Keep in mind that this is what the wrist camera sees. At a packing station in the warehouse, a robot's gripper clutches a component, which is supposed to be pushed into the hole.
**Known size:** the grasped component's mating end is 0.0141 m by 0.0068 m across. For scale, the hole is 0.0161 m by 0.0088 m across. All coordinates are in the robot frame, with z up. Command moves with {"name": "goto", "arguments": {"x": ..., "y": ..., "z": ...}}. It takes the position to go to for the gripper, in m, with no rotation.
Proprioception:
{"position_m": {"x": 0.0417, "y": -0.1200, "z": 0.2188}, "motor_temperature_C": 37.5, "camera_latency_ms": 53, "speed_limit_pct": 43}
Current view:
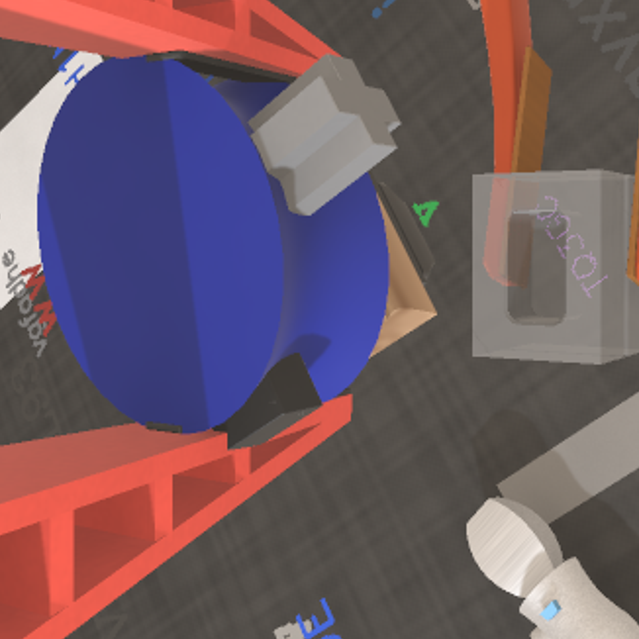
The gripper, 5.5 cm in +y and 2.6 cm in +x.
{"name": "goto", "arguments": {"x": 0.0677, "y": -0.0650, "z": 0.2188}}
